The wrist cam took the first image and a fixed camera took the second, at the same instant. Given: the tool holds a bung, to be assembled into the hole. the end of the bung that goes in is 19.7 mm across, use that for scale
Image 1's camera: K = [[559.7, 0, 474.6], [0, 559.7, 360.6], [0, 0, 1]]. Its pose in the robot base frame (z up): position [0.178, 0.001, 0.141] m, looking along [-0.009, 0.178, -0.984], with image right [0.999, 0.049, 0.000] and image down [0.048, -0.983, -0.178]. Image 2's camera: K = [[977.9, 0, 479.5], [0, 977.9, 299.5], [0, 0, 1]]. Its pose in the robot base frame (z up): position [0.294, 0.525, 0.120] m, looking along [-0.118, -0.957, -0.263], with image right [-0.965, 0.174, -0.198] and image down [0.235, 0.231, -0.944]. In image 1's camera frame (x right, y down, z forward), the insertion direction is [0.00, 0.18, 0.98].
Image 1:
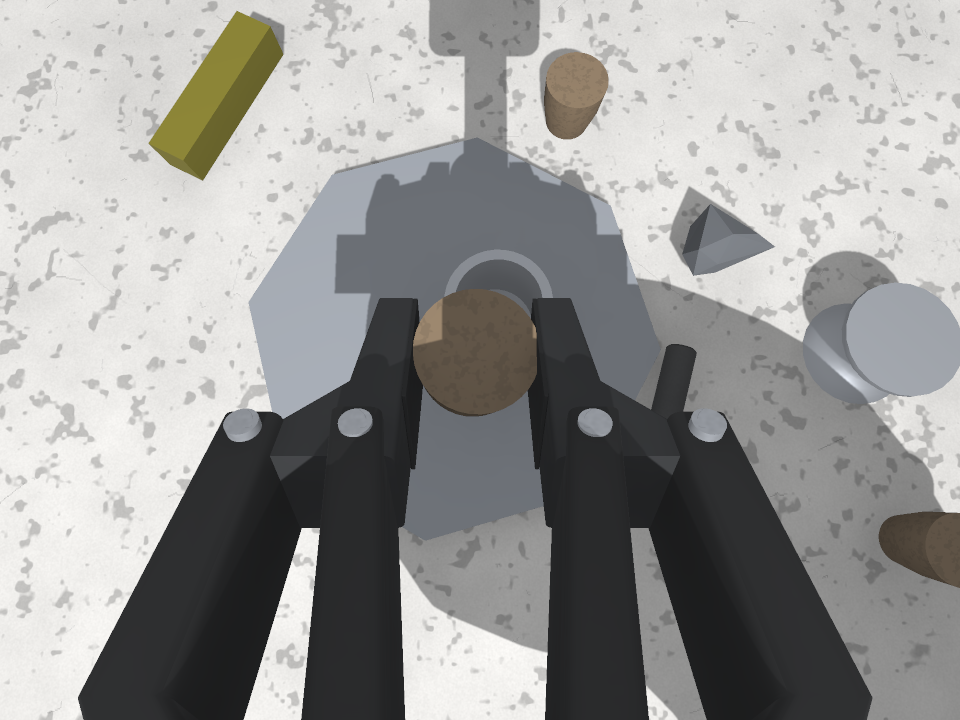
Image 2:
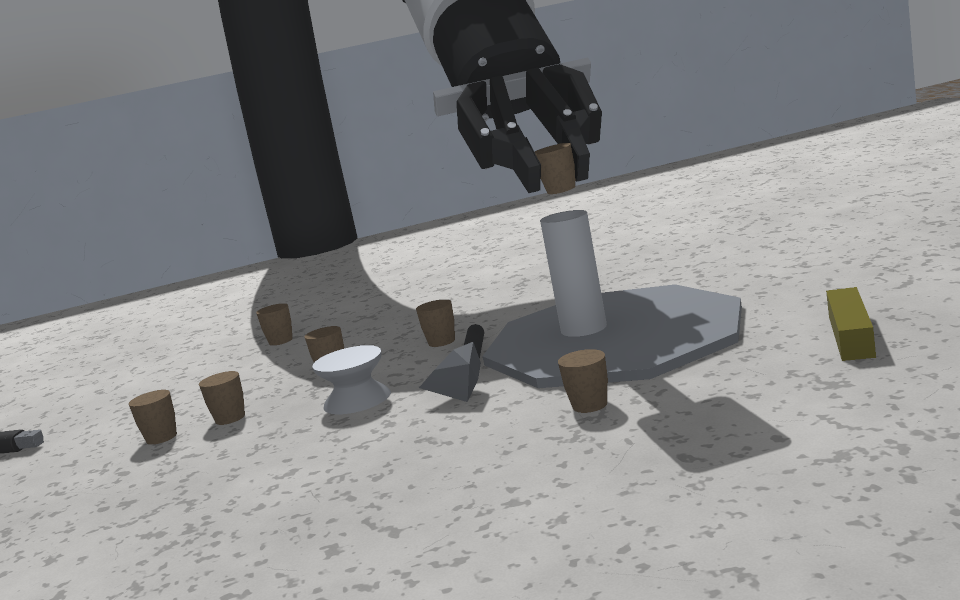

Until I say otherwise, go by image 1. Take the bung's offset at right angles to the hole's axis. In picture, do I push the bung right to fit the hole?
Yes

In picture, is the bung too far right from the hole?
No

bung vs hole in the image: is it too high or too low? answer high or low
low

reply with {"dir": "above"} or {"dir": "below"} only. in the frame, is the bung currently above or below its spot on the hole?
{"dir": "below"}

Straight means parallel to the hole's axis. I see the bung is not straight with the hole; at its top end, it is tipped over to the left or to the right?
It is tipped to the right.

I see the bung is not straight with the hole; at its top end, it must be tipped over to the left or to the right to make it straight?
It must be tipped to the left.
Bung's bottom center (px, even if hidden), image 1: [468, 372]
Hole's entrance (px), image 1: [498, 301]
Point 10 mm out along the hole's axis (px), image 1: [500, 287]
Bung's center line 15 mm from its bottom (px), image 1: [473, 359]
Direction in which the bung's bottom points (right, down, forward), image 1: [-0.07, 0.18, 0.98]
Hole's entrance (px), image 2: [563, 216]
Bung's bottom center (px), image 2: [561, 189]
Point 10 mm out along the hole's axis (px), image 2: [560, 197]
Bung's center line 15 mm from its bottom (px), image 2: [554, 162]
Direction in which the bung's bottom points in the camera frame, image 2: [0.26, 0.92, 0.28]
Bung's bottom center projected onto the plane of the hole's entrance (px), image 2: [564, 208]
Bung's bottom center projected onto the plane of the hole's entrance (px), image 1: [469, 380]
